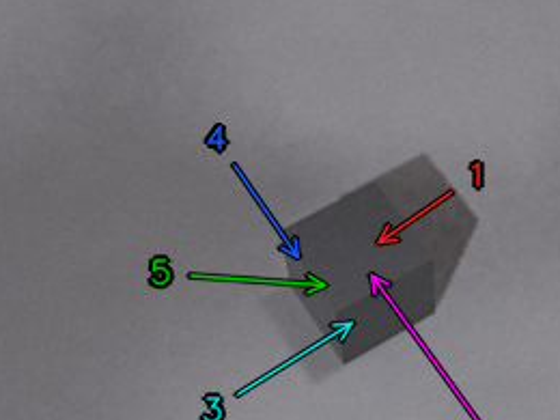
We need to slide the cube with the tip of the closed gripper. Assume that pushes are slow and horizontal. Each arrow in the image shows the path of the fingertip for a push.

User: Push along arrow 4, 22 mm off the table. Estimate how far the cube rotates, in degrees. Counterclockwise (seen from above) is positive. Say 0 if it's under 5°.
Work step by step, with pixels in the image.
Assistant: The push goes from [233, 164] to [297, 256].
In the image, it goes mostly down.
The center of mass is at [359, 273]. Projected to the push's height, it's at [357, 260].
The push's line passes left of the center of mass.
Pushing down, left of the center of mass, turns it counterclockwise.
Answer: 20
